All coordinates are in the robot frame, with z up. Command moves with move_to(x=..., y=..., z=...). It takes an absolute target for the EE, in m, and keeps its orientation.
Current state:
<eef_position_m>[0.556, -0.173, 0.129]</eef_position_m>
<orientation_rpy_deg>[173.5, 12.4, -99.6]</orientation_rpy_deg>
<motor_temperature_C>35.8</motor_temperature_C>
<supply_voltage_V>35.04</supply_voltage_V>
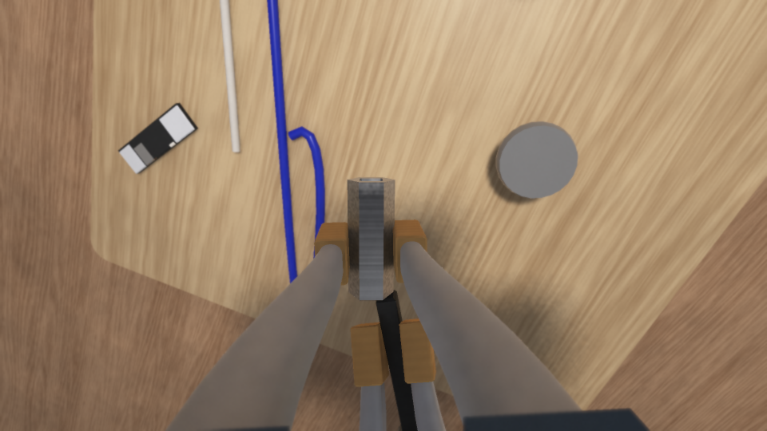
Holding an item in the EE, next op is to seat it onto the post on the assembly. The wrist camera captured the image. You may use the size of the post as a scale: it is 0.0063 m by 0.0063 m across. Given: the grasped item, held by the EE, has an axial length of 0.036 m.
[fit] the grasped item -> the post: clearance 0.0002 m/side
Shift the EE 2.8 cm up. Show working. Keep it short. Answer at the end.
Now at [0.556, -0.173, 0.129]
Move by [0.000, 0.000, 0.028]
x: 0.556 + 0.000 = 0.556
y: -0.173 + 0.000 = -0.173
z: 0.129 + 0.028 = 0.157
Final answer: move_to(x=0.556, y=-0.173, z=0.157)
